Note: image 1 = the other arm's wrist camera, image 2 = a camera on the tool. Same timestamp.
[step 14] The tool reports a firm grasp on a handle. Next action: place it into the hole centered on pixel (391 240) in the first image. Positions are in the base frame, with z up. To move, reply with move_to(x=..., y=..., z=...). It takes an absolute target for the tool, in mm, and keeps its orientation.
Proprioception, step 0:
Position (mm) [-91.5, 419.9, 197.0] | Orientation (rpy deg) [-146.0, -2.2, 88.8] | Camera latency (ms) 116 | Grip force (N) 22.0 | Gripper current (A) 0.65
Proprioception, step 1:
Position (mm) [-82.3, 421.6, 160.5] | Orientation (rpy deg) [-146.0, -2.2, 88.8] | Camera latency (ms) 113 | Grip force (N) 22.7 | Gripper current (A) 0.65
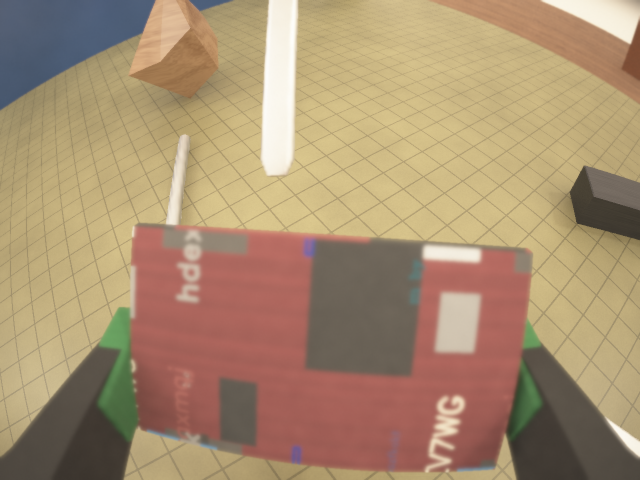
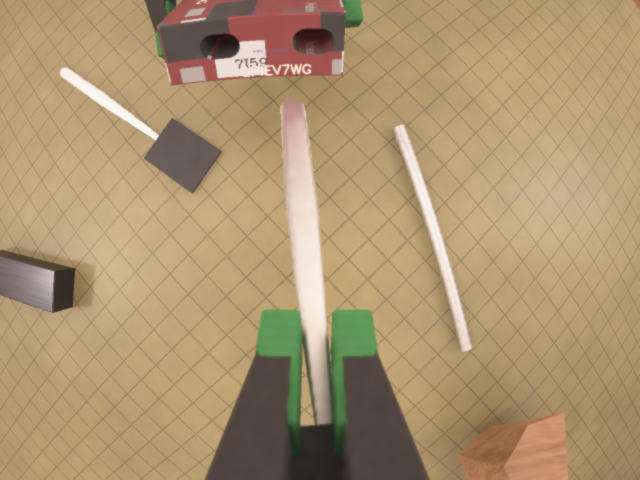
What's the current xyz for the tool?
[-82.3, 421.6, 160.5]
